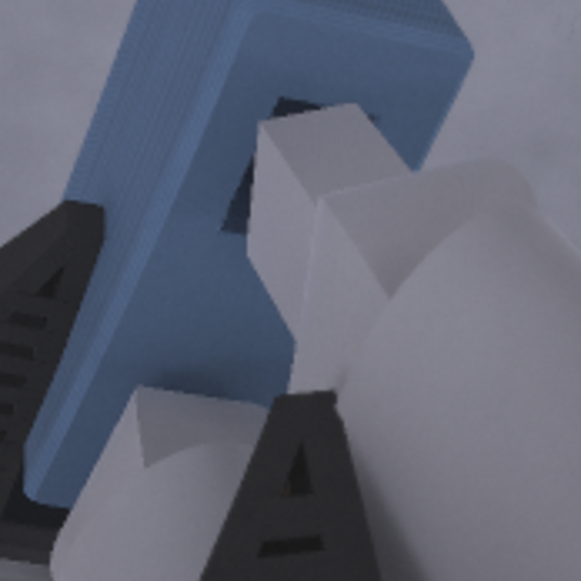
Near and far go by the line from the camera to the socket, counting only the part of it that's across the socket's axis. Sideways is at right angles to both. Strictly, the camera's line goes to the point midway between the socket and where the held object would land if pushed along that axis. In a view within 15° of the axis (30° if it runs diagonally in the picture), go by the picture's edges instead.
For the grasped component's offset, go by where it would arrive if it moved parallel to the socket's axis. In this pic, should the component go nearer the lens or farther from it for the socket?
Farther

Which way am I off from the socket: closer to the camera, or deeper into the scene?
Closer to the camera.

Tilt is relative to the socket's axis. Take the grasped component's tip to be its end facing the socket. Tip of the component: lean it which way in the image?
Right

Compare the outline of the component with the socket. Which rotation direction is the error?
Counterclockwise

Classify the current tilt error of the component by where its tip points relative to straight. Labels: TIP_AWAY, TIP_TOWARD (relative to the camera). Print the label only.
TIP_TOWARD
